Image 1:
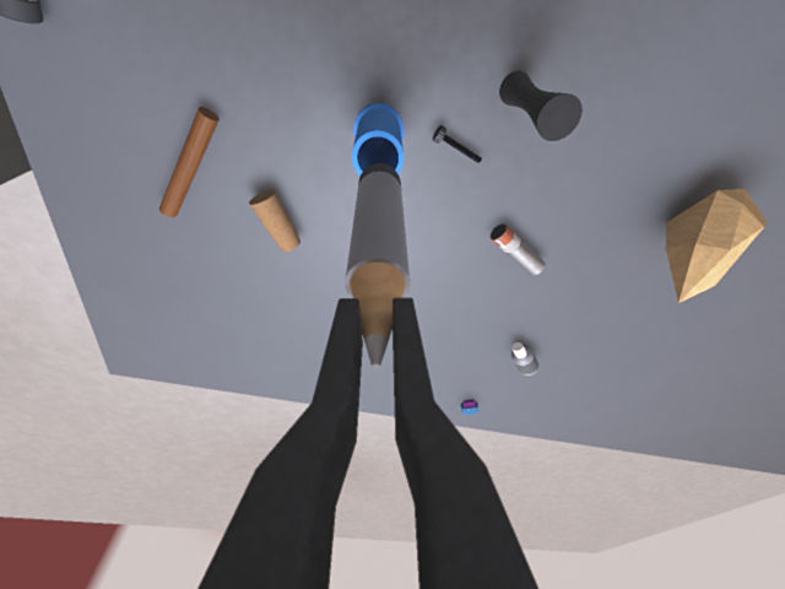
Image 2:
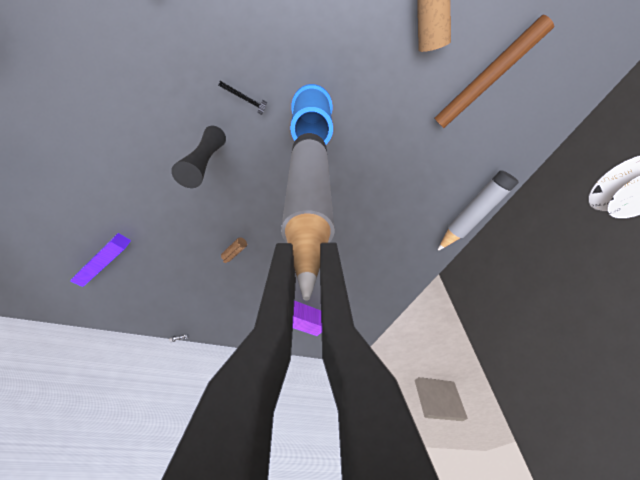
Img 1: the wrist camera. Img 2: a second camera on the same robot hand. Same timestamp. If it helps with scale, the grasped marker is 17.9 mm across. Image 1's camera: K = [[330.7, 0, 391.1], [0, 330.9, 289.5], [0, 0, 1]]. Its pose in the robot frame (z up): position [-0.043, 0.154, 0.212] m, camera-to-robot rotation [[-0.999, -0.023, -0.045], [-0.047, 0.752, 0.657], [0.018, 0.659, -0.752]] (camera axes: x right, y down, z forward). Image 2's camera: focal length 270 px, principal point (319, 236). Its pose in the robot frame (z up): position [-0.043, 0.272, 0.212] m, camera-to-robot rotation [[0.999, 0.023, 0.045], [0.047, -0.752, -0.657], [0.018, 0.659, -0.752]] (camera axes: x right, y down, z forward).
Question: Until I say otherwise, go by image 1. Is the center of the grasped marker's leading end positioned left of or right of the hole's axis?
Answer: right
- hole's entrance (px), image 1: (378, 158)
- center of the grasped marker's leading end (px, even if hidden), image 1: (379, 183)
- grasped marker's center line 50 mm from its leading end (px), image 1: (378, 250)
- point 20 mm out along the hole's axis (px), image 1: (377, 174)
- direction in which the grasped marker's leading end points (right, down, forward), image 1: [-0.02, -0.66, 0.75]
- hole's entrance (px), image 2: (311, 129)
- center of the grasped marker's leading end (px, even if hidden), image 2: (309, 149)
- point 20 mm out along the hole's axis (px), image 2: (311, 142)
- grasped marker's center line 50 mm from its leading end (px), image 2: (308, 203)
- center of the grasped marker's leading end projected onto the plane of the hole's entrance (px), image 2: (309, 129)
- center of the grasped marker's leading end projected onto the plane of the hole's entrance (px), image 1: (380, 158)

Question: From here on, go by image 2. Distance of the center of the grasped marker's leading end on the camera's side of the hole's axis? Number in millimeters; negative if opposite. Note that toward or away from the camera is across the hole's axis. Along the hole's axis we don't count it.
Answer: 0

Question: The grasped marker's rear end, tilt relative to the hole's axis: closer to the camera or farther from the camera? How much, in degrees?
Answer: 0°
